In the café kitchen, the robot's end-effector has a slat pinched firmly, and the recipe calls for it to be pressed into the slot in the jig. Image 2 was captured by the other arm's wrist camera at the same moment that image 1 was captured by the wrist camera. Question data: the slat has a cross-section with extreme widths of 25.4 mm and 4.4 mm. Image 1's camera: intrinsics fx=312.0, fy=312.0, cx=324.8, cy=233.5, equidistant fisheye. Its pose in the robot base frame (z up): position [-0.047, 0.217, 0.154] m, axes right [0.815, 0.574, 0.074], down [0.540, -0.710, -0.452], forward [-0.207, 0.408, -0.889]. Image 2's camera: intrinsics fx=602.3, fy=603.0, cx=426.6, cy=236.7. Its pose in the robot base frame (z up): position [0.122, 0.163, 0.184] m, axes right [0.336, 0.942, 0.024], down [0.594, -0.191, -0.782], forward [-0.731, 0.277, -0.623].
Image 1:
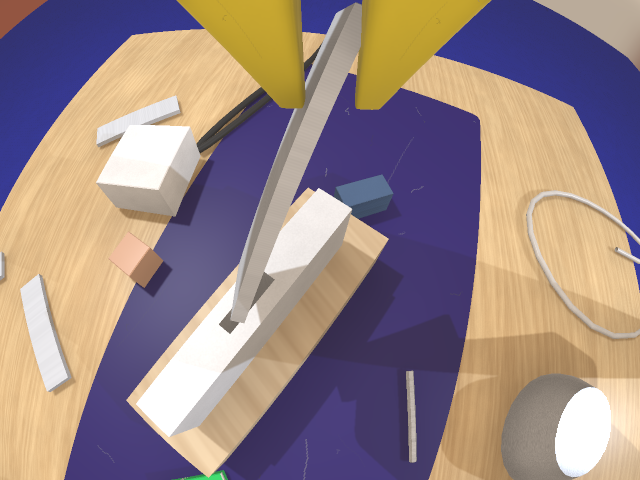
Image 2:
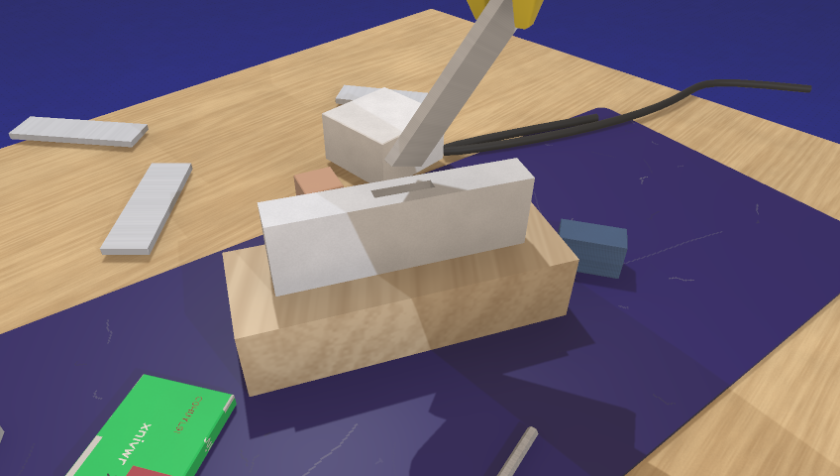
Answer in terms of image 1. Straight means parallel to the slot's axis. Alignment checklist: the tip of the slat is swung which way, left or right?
left

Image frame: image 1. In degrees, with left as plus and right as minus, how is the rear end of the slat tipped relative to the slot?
-19.3°

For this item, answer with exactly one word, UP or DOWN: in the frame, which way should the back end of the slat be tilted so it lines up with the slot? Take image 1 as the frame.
DOWN

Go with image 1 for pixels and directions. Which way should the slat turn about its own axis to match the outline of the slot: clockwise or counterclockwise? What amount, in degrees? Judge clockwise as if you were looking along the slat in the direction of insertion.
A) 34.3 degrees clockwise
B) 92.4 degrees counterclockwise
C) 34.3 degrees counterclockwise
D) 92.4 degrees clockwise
A

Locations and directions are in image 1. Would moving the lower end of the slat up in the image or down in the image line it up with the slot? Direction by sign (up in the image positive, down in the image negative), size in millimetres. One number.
0
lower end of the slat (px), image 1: (240, 292)
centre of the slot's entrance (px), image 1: (246, 302)
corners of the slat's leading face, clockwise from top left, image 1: (238, 266), (250, 269), (244, 323), (230, 320)
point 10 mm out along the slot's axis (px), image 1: (242, 294)
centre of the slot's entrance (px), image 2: (403, 188)
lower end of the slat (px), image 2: (403, 163)
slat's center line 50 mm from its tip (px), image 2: (474, 59)
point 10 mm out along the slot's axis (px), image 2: (403, 168)
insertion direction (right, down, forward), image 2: [-0.02, 0.78, 0.62]
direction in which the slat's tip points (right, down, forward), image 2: [-0.55, 0.75, 0.36]
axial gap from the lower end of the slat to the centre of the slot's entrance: 12 mm
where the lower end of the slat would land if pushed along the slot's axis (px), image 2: (403, 188)
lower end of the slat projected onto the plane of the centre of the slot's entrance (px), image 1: (246, 301)
